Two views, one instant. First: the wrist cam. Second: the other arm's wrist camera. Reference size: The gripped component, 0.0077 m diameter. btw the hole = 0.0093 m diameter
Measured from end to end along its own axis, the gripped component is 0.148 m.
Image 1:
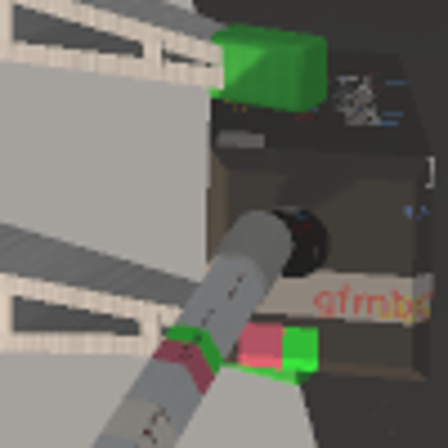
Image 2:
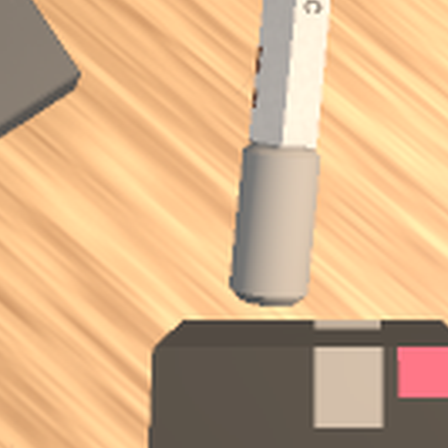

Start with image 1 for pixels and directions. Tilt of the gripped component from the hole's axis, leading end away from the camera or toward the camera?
Toward

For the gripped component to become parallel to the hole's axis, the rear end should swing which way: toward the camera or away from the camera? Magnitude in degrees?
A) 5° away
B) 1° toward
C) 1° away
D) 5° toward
D

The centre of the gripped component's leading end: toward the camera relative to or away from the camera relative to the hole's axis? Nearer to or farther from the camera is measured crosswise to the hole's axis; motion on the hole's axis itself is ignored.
Toward

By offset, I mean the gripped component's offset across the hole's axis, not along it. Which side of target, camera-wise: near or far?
Near.

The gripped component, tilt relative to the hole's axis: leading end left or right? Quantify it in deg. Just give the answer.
Right, 15°

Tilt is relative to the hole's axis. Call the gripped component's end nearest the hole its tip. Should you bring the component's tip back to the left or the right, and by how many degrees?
The left, 15°

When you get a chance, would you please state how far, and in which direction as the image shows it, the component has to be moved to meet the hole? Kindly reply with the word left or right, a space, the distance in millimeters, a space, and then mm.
right 3.5 mm

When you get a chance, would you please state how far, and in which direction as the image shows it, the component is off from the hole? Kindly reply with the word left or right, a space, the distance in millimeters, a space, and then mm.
left 3.5 mm
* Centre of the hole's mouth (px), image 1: [292, 242]
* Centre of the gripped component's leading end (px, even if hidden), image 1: [264, 236]
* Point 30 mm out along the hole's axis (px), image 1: [298, 333]
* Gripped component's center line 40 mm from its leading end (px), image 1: [170, 385]
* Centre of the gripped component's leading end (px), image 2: [267, 300]
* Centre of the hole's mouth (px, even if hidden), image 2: [280, 323]
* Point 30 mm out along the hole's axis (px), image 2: [282, 21]
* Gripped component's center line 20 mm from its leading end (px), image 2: [288, 88]
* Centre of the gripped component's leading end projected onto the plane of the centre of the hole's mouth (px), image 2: [267, 321]
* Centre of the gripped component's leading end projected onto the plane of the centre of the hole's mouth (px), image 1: [263, 231]

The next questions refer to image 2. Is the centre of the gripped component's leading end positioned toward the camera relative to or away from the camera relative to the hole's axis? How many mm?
Toward, 3.5 mm

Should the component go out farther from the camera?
Yes

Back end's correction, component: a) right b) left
b

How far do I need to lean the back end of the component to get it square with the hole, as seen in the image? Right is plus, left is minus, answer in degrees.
-5°
